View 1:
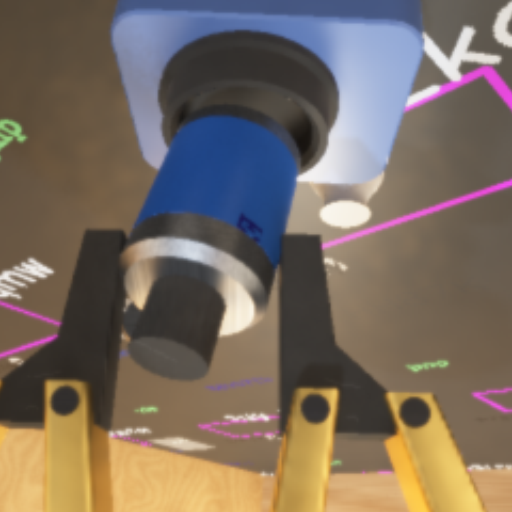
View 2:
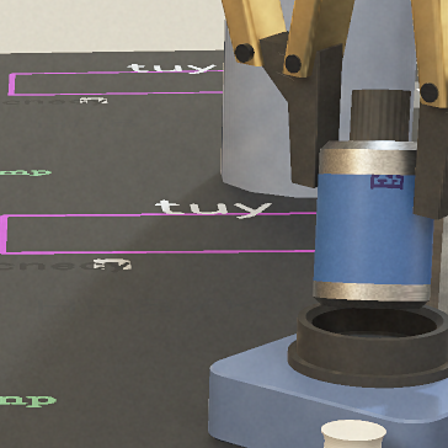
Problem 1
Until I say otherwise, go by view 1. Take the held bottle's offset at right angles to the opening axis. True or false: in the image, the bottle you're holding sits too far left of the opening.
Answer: True

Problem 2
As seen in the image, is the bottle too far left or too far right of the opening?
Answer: Too far left

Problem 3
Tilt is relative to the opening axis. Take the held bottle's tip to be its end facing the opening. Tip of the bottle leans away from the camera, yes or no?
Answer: Yes

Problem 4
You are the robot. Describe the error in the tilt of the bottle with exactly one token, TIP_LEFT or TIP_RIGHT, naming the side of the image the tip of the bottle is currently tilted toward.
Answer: TIP_RIGHT

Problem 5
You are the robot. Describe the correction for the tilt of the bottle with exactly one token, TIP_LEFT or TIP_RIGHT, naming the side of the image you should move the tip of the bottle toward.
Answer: TIP_LEFT
